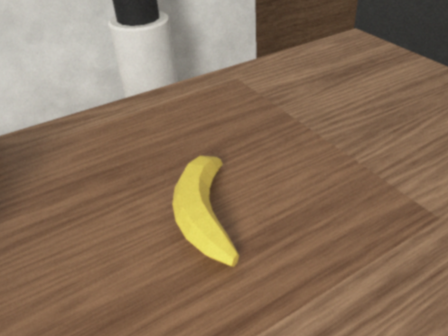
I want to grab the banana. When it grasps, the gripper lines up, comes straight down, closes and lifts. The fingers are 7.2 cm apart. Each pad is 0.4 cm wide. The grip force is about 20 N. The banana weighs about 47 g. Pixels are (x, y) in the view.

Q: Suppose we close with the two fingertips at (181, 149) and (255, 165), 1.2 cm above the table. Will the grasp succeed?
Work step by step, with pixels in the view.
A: Way in: clear.
The fingers overlap it by 0.1 cm from their tips.
They only catch its edge, so the first finger pushes it aside.
Answer: No
